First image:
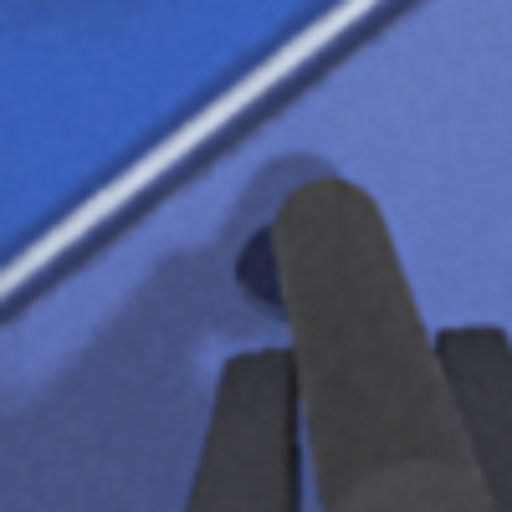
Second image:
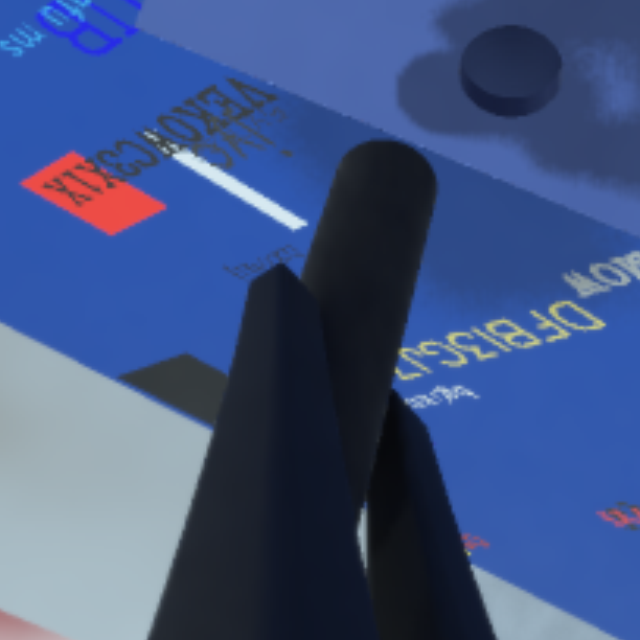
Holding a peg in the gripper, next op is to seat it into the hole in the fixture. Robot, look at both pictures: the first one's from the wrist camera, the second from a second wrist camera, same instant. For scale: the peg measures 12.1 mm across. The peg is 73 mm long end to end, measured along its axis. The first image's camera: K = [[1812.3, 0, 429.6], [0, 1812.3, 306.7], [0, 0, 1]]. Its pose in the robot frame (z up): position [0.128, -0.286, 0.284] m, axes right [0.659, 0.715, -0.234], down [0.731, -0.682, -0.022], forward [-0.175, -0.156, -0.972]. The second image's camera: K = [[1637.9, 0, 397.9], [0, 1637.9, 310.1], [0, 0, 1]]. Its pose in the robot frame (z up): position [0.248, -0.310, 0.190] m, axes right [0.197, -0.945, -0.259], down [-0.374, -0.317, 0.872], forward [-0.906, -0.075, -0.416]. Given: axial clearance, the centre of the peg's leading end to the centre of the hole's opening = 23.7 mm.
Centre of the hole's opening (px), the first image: (290, 272)
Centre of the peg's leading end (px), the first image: (329, 232)
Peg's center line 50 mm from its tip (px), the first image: (379, 413)
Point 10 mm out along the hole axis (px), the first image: (289, 301)
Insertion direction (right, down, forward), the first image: [-0.06, -0.36, 0.93]
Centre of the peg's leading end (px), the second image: (386, 184)
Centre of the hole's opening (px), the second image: (511, 72)
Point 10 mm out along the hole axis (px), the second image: (508, 113)
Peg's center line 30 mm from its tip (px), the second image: (343, 334)
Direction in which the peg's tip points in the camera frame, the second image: [0.14, -0.57, 0.81]
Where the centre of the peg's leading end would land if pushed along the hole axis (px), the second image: (402, 81)
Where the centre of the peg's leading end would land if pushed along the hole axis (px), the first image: (328, 168)
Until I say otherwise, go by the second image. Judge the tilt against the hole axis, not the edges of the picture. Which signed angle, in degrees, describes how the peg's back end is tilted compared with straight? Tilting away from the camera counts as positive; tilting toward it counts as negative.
-3°
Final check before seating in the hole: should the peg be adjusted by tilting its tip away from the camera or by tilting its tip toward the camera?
It should be adjusted by tilting its tip 3° toward the camera.
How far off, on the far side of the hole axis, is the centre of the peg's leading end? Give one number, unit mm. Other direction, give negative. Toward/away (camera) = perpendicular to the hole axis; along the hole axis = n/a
+3
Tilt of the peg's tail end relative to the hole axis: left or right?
Left
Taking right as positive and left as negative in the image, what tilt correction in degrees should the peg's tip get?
-3°
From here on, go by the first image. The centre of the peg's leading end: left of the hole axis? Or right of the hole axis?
Right
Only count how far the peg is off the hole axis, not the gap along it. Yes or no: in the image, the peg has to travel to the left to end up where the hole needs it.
Yes
